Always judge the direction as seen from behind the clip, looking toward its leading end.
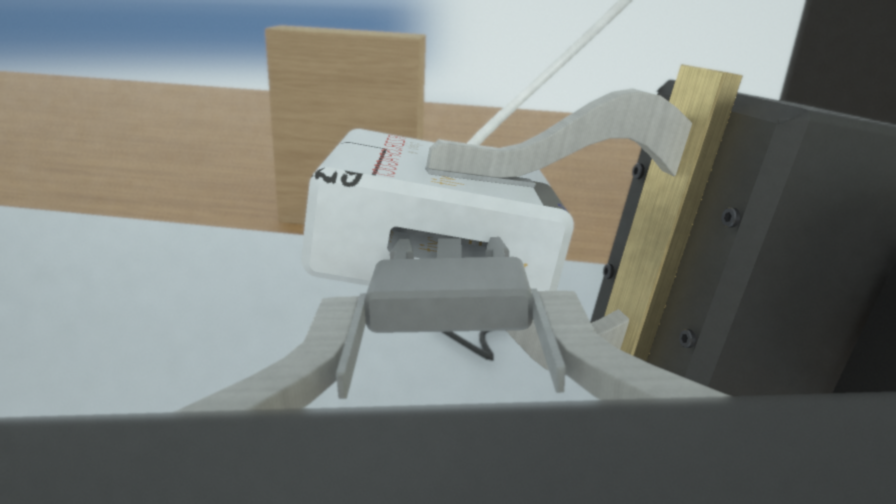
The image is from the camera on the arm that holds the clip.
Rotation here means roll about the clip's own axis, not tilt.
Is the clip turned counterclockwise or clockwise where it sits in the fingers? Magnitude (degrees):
0 degrees

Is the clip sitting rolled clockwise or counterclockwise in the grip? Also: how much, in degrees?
0 degrees
